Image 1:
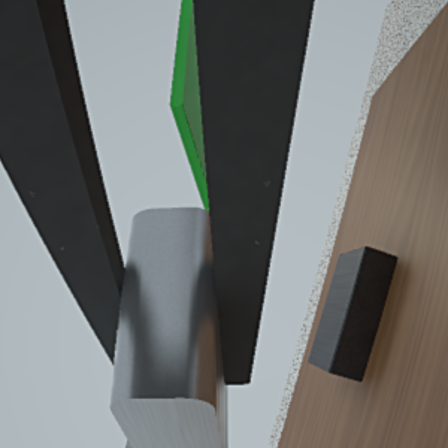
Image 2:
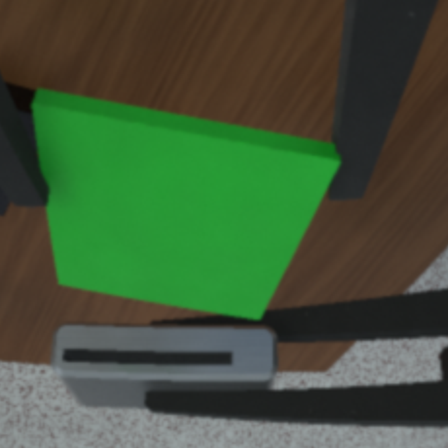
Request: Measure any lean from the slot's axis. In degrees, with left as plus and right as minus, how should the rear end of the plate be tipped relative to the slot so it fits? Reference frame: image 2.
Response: +7°
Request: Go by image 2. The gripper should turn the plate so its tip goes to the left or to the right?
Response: So the tip goes to the right.
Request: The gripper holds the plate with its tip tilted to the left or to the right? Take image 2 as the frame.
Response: The tip is tilted to the left.
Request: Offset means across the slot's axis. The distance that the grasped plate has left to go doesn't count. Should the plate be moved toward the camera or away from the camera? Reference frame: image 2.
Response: toward the camera
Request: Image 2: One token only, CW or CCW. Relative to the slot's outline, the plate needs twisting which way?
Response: CCW
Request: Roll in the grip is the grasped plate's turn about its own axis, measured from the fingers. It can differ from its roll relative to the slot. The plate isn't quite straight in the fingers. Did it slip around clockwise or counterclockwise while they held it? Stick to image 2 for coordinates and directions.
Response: It slipped around clockwise, 7 degrees.
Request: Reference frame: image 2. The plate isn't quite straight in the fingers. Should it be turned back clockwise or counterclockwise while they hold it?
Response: It should be turned back counterclockwise, 7 degrees.
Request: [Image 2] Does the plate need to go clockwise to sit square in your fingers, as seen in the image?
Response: No
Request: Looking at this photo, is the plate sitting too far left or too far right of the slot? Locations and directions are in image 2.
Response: It's sitting too far right.
